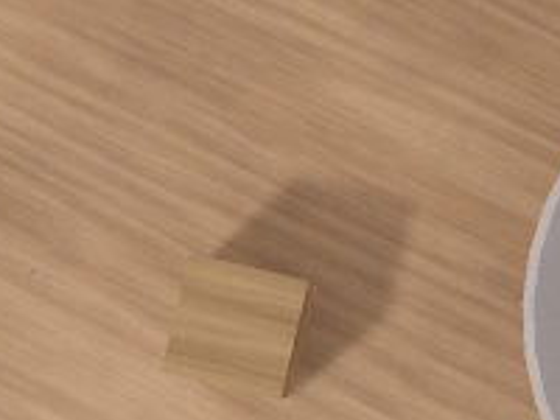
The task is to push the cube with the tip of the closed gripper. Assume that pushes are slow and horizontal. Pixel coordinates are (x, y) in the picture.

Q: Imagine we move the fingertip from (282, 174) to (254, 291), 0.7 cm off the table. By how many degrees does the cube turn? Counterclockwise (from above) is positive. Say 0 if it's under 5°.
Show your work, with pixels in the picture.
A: In the picture, it goes mostly down.
The center of mass is at (241, 327).
The push's line passes through the center of mass.
Pushing down, through the center of mass, slides it with almost no turn.
Answer: 0
